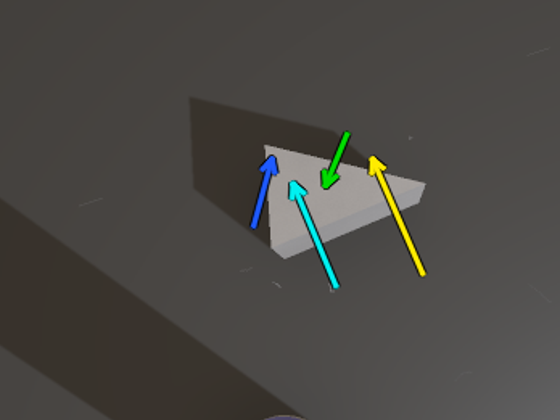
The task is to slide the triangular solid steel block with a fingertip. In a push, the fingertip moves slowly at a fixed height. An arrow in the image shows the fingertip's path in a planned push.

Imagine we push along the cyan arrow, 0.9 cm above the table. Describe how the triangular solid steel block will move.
It slides, and turns clockwise by about 40° (seen from above).
